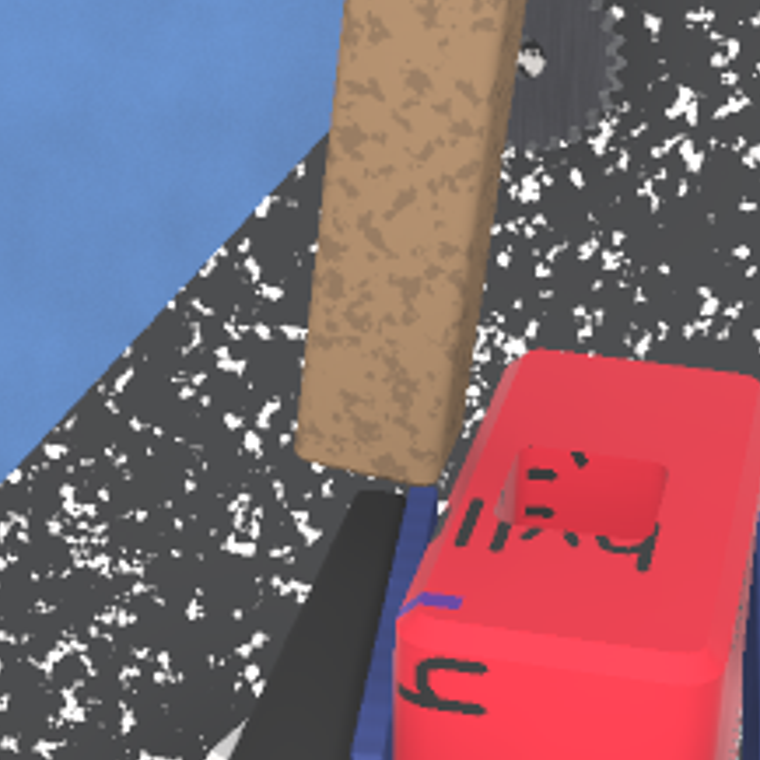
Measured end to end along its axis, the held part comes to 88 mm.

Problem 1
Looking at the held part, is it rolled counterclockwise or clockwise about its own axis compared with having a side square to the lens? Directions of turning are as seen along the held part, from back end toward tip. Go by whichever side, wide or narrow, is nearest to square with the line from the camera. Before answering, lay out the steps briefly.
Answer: Across its tip, its midline runs from x=318, y=431 to x=440, y=457
Square to the camera, that would run from x=316, y=436 to x=441, y=452
So it's rolled about 10° clockwise
Final answer: clockwise

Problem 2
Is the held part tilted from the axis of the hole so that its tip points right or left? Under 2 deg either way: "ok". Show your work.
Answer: Tip at x=379, y=444
30 mm back along its center line: x=423, y=105
If it were straight, that would be at x=386, y=100
The difference has a component of 37.8 px right
At about 13.21 px/mm, that's 37.8 / 13.21 = 2.9 mm
Its back end leans asin(2.9 / 30) = 6° that way, so its tip points left
Final answer: left

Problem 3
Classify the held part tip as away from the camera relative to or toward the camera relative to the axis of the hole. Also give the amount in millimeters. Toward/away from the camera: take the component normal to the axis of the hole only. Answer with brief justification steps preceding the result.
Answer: Tip at x=379, y=444, hole at x=583, y=491
Gap along the axis ≈ 0.7 mm
Pushed straight in, it lands at x=379, y=451
Its miss has a component of 32.0 px away from the camera
Scale that way ≈ 6.14 px/mm
Offset = 32.0 / 6.14 = 5.2 mm
Final answer: away, 5.2 mm

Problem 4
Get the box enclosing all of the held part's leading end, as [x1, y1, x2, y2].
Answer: [301, 402, 453, 488]

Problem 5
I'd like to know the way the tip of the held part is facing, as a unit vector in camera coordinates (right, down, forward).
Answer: [-0.16, 0.88, 0.46]

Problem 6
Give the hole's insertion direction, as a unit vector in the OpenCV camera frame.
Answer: [-0.06, 0.89, 0.45]

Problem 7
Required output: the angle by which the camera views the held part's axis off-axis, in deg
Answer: 60 deg
